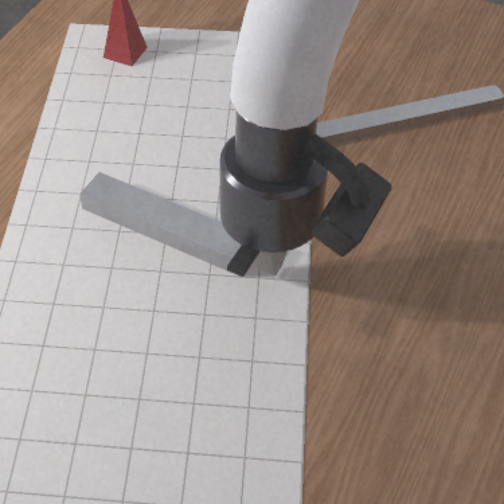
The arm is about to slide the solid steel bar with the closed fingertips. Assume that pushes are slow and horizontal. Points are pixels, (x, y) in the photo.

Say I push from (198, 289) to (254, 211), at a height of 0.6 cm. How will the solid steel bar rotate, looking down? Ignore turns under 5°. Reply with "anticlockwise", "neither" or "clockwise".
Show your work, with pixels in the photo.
In the photo, it goes mostly up.
The center of mass is at (167, 222).
The push's line passes right of the center of mass.
Pushing up, right of the center of mass, turns it counterclockwise.
Answer: anticlockwise
